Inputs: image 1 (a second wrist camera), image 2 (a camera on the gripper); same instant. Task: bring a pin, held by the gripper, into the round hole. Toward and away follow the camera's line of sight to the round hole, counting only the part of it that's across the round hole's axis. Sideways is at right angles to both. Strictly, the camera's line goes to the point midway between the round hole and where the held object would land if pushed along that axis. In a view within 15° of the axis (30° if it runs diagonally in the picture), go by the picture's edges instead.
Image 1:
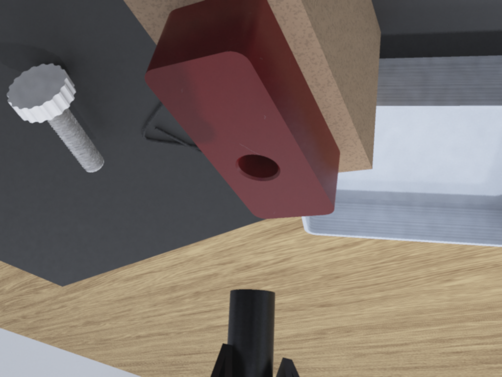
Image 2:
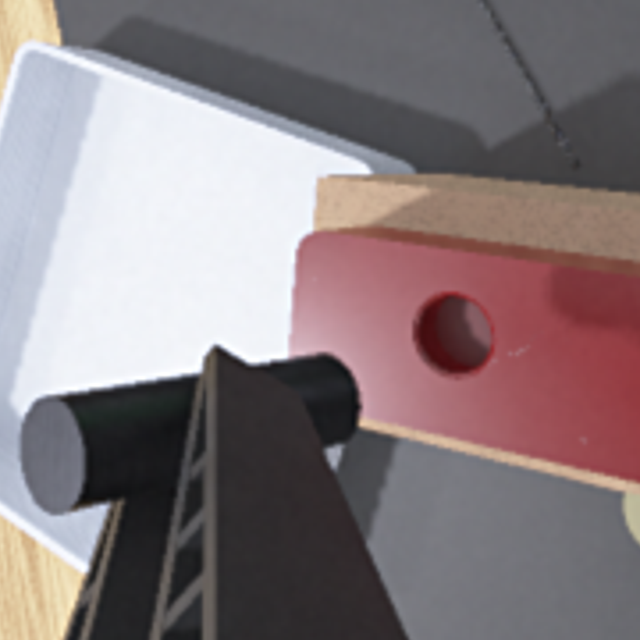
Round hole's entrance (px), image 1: [257, 168]
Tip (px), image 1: [252, 292]
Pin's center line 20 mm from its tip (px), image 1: [249, 361]
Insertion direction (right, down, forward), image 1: [0.18, -0.83, 0.52]
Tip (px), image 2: [326, 399]
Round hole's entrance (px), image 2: [452, 335]
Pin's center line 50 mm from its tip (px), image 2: [53, 454]
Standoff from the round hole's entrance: 44.1 mm
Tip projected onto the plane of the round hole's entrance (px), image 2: [429, 356]
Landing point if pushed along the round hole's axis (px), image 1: [274, 173]
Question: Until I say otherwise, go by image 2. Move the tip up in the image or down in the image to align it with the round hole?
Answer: Up
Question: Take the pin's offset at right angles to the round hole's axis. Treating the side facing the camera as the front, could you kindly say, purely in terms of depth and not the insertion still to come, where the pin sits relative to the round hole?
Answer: Behind it
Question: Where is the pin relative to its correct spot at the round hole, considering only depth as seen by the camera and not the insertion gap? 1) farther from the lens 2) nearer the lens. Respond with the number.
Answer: 1
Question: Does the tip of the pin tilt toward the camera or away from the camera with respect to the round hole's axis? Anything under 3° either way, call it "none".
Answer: Toward
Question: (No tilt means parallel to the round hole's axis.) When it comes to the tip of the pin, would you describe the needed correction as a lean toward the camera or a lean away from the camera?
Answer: Away
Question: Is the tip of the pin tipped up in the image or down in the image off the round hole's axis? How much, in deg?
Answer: Down, 7°
